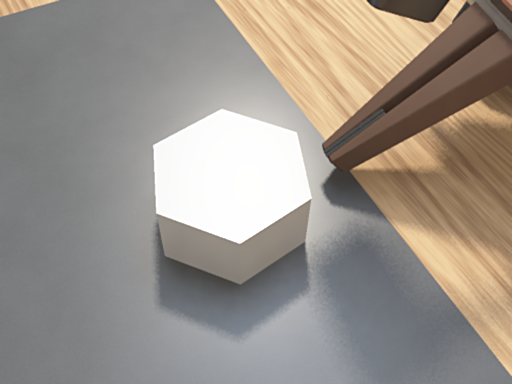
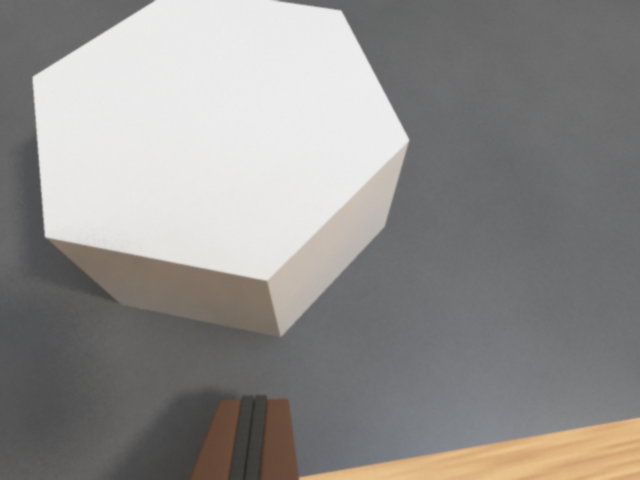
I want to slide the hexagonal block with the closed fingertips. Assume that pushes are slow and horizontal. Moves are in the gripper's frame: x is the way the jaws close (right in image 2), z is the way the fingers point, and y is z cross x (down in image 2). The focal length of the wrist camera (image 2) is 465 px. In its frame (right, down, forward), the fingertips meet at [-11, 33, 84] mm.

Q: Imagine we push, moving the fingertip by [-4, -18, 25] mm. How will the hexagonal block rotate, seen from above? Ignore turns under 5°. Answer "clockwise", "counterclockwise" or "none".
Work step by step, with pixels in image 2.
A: The push goes from [257, 423] to [241, 267].
In image 2, it goes mostly up.
The center of mass is at [228, 160]. Projected to the push's height, it's at [233, 176].
The push's line passes through the center of mass.
Pushing up, through the center of mass, slides it with almost no turn.
Answer: none

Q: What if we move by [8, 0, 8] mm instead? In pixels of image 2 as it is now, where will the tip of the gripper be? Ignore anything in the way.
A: [299, 388]
